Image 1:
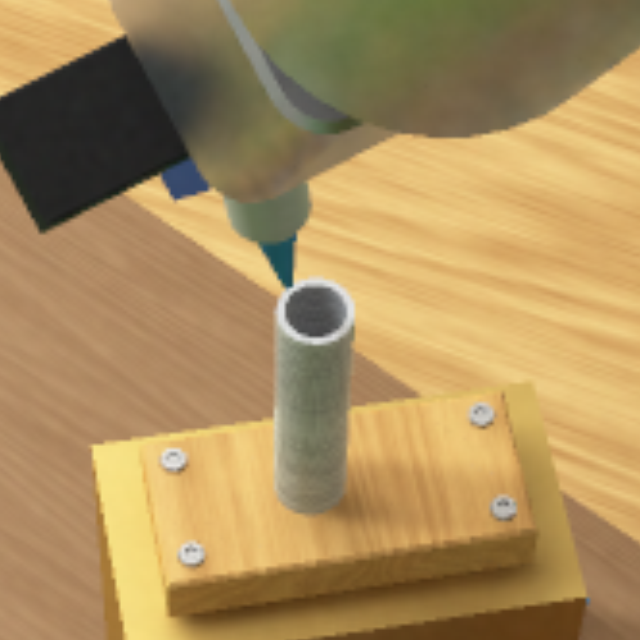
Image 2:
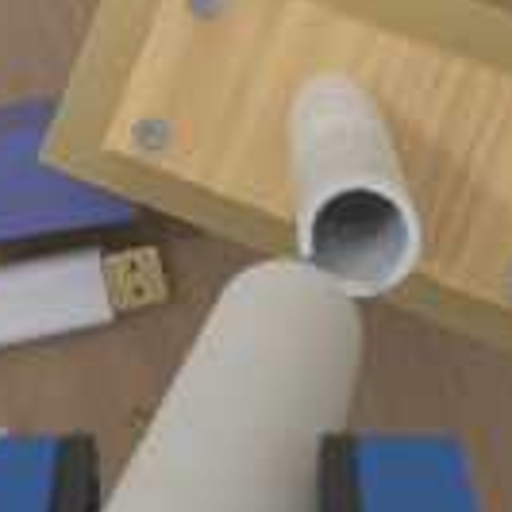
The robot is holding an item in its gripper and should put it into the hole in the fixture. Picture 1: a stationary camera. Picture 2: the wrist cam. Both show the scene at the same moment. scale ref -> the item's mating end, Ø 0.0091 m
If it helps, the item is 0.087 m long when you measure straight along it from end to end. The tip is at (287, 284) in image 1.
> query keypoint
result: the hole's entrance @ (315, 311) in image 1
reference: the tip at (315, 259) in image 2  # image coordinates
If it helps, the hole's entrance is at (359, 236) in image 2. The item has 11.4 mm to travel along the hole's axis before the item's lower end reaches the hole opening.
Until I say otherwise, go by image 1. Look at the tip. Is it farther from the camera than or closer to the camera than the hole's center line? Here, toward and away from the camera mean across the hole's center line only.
closer

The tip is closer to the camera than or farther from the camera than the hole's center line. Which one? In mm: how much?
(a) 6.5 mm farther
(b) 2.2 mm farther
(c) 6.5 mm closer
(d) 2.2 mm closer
d

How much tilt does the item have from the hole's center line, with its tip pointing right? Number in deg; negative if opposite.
8

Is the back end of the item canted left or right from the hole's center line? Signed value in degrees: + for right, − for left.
-8

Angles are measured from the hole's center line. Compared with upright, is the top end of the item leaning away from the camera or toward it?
toward

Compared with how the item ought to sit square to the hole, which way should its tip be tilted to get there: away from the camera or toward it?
Toward it
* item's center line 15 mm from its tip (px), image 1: (276, 237)
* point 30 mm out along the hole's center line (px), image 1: (319, 210)
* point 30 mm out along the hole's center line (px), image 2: (379, 329)
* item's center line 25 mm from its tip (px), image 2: (285, 337)
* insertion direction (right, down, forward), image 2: [0.00, -0.06, 1.00]
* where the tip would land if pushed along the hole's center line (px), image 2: (311, 228)
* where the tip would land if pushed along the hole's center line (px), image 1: (286, 321)
